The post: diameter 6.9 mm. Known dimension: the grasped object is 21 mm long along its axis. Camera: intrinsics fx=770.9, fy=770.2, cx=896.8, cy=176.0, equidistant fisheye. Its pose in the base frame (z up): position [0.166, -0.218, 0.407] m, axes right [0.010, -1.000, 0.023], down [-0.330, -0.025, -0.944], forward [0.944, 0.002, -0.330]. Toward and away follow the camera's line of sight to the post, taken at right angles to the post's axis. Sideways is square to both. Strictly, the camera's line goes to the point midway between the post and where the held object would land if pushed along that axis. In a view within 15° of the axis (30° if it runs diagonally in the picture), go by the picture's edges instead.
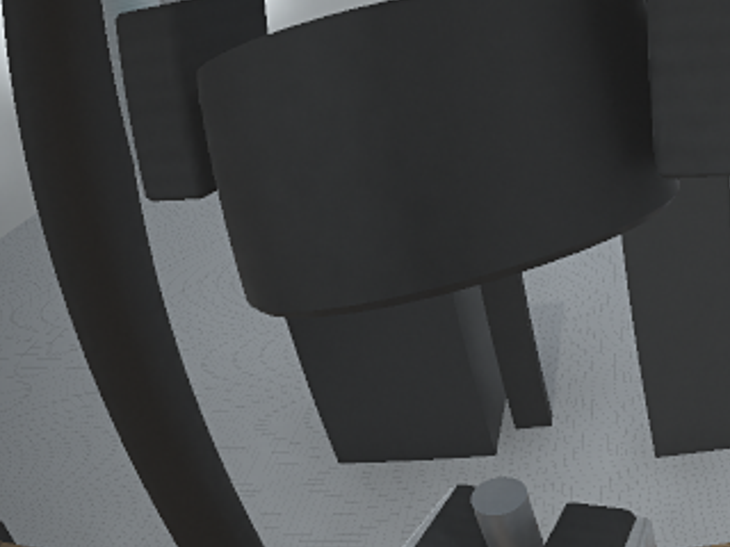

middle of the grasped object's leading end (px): (461, 239)
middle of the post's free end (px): (498, 495)
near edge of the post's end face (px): (504, 513)
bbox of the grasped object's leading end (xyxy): [249, 182, 680, 321]
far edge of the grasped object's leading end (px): (455, 211)
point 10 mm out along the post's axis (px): (476, 426)
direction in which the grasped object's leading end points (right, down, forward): [0.15, 0.97, 0.19]
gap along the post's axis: 30.0 mm
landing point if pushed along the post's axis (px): (518, 473)
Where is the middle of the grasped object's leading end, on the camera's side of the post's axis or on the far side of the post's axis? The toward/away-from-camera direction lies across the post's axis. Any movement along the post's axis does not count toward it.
far side
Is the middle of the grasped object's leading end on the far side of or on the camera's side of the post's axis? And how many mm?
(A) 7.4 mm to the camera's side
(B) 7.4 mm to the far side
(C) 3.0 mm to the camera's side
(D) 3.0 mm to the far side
D
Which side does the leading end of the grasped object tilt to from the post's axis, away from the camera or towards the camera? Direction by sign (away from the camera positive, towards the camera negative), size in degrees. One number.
-11
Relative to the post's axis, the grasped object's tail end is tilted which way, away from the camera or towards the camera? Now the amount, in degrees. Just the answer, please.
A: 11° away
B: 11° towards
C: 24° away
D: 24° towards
A
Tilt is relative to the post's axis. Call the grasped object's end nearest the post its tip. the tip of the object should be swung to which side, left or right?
left
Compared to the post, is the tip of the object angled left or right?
Right.
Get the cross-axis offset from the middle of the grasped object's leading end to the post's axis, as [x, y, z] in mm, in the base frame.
[-4.3, 0.8, 0.1]
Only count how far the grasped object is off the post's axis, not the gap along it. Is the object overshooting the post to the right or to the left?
right
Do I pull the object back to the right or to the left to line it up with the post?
left
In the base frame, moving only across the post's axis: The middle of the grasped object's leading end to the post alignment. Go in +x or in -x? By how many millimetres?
-x, 4.3 mm
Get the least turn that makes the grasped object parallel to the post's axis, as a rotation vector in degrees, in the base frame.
[10, -7, 0]
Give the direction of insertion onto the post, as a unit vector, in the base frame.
[-0.02, 0.00, -1.00]
